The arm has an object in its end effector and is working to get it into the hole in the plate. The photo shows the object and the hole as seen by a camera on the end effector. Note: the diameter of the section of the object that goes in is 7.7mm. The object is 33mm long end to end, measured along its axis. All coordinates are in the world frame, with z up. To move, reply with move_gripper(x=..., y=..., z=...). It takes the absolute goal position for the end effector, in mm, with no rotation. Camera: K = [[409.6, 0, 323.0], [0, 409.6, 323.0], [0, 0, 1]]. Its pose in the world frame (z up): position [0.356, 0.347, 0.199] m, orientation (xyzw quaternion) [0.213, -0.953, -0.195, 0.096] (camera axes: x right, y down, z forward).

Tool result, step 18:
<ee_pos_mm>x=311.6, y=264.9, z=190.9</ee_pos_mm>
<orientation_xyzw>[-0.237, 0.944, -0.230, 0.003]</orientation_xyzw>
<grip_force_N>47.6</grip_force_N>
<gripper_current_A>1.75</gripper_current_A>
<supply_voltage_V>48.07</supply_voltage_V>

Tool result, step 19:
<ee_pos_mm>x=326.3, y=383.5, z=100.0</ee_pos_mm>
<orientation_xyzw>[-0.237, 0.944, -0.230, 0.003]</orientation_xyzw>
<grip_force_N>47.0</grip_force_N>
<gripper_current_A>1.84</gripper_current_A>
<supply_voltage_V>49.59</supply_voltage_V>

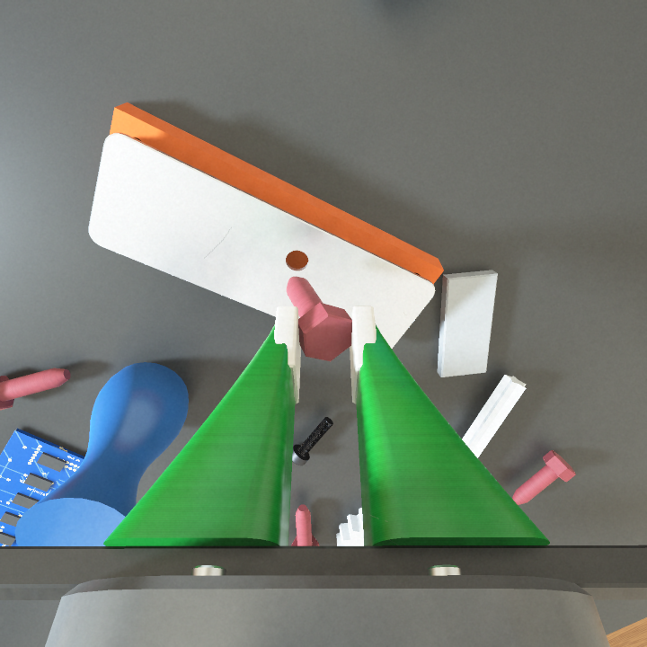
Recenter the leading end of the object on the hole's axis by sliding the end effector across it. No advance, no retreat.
move_gripper(x=326.2, y=383.5, z=100.0)
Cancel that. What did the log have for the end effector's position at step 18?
x=311.6, y=264.9, z=190.9
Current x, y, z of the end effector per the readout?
x=326.3, y=383.5, z=100.0
